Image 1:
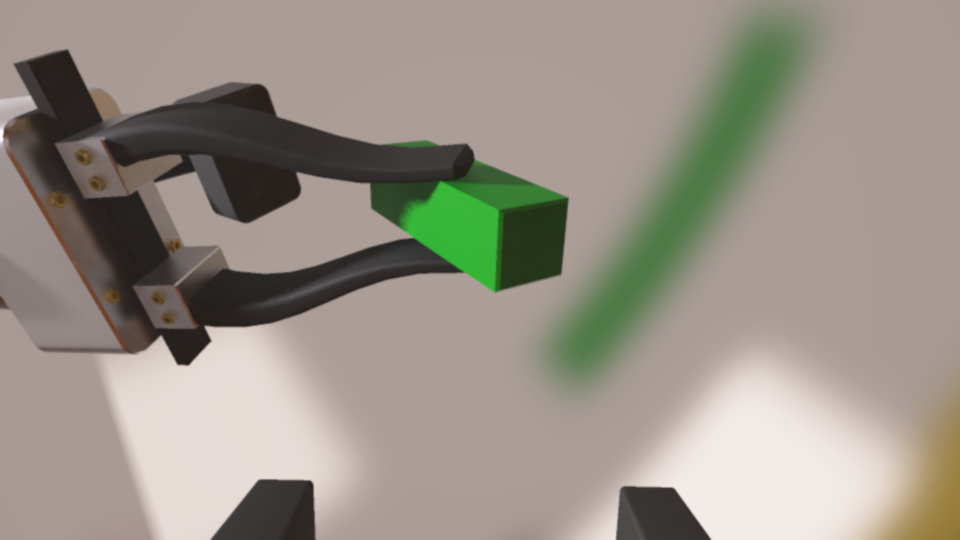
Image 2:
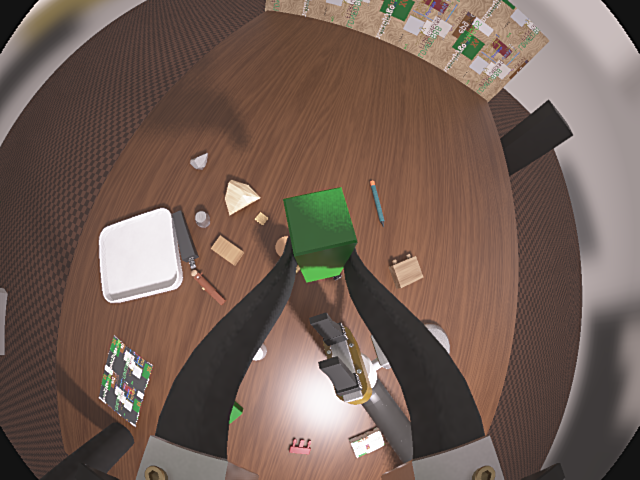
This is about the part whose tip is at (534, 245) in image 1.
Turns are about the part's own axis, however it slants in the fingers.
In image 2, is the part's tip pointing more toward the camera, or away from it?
Away

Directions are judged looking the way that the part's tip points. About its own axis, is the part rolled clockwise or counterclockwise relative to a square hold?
Counterclockwise
